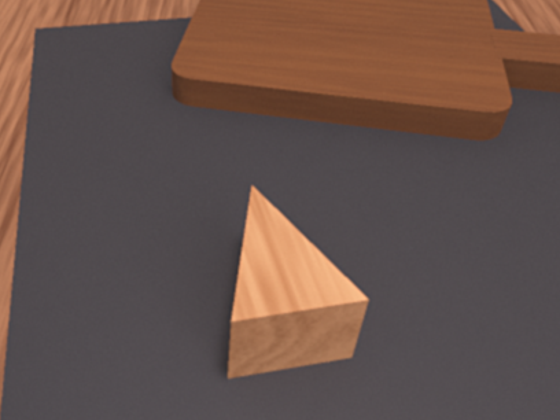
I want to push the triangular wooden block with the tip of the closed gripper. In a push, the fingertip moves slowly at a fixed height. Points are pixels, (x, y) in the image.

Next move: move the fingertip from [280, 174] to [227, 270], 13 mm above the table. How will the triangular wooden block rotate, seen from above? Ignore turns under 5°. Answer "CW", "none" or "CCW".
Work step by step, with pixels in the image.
In the image, it goes mostly down.
The center of mass is at [278, 293].
The push's line passes left of the center of mass.
Pushing down, left of the center of mass, turns it counterclockwise.
Answer: CCW
